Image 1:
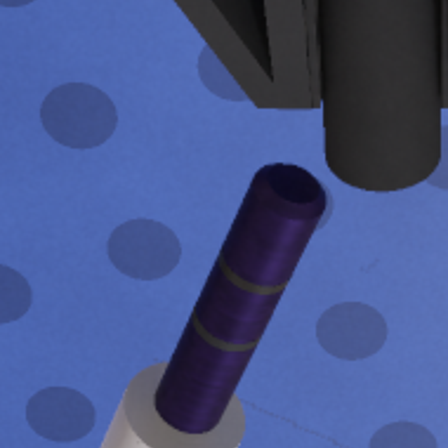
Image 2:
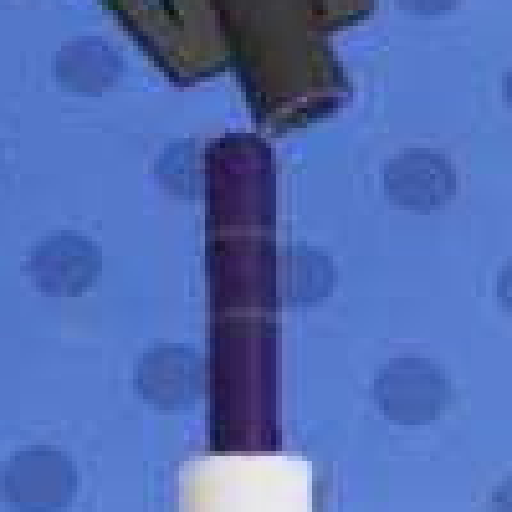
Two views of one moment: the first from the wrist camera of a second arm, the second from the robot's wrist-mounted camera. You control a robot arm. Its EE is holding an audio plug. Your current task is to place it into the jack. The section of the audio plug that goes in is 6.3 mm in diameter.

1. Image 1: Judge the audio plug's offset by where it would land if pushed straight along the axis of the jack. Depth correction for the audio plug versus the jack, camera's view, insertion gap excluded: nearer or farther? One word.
farther
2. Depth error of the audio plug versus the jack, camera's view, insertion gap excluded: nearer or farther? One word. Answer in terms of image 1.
nearer
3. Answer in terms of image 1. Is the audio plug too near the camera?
Yes
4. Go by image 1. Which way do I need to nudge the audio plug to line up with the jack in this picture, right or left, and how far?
Right, 7 mm
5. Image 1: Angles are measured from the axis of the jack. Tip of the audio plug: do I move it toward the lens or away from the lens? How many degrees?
Away from the lens, 2°
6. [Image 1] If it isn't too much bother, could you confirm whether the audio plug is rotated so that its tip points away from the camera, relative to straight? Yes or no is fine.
No
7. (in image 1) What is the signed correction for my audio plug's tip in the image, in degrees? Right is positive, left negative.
-21°
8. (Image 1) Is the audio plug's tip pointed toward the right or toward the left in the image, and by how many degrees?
Toward the right, 21°
